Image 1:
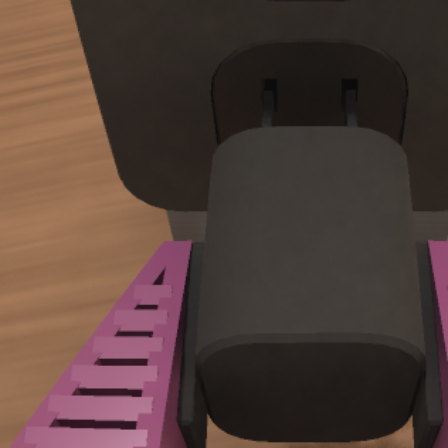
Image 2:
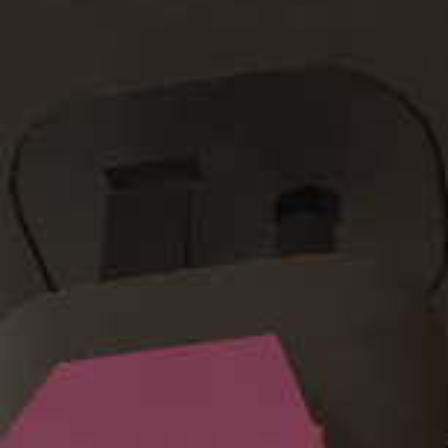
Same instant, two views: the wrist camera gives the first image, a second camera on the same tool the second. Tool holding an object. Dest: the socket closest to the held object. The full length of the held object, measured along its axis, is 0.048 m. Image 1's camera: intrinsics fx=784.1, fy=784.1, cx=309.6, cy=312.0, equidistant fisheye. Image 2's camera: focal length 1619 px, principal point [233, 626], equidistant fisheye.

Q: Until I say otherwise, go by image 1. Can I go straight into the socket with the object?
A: Yes. It's lined up and straight, so guide it straight in.
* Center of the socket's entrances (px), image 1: [309, 118]
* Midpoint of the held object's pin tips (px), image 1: [309, 125]
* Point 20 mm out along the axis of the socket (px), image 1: [309, 213]
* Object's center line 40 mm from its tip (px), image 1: [310, 343]
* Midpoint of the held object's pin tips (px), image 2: [231, 239]
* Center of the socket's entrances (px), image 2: [235, 221]
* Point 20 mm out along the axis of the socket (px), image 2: [231, 421]
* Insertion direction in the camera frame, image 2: [0.01, -0.87, 0.50]
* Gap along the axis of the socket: 2.0 mm
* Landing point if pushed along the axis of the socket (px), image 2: [232, 221]
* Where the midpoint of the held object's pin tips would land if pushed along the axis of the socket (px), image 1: [309, 116]
